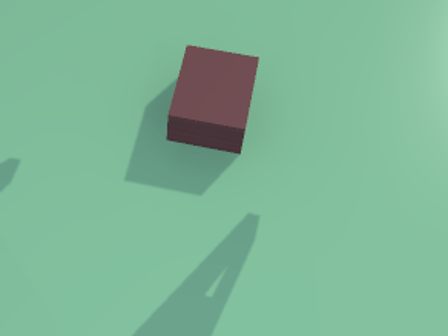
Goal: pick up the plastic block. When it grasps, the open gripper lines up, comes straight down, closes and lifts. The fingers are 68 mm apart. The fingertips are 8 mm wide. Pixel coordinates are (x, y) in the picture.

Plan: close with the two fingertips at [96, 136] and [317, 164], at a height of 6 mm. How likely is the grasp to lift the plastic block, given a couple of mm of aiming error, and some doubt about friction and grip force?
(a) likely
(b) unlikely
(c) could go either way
c
